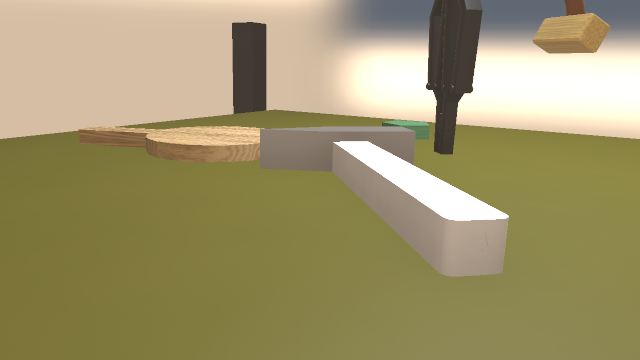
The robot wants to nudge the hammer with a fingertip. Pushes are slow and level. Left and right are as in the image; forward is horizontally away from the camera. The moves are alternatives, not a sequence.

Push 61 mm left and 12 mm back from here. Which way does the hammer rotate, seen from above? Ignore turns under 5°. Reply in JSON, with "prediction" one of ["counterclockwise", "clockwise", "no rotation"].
{"prediction": "no rotation"}

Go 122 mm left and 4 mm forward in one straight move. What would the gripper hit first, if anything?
The hammer

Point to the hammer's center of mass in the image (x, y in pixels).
(353, 151)

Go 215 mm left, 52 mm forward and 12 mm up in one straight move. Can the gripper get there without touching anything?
No.

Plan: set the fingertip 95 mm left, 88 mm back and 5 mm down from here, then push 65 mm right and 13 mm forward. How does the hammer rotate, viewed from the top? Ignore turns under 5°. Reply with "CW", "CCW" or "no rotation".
CCW

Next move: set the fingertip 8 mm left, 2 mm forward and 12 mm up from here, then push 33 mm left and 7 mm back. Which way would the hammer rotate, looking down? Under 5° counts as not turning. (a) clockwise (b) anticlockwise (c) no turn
c

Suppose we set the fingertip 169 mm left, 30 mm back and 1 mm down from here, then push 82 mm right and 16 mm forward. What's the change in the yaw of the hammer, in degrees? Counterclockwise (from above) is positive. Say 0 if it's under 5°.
-16

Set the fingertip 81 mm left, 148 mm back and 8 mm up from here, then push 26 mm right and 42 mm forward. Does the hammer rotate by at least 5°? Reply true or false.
true

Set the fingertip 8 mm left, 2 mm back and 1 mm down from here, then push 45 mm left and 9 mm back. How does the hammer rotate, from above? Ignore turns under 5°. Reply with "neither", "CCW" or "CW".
neither

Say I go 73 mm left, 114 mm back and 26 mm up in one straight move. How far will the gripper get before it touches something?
All the way

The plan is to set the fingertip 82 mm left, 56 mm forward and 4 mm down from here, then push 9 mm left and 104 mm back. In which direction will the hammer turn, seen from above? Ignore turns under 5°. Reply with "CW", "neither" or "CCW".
CCW

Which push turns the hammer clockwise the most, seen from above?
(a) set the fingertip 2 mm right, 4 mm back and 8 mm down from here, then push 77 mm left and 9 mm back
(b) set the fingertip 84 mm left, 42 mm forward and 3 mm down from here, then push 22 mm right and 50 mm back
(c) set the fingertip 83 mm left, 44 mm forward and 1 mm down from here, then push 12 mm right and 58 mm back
(b)

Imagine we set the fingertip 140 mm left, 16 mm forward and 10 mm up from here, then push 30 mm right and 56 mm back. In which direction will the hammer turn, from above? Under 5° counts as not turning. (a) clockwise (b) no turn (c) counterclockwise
c

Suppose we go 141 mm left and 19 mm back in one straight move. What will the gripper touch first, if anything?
The hammer
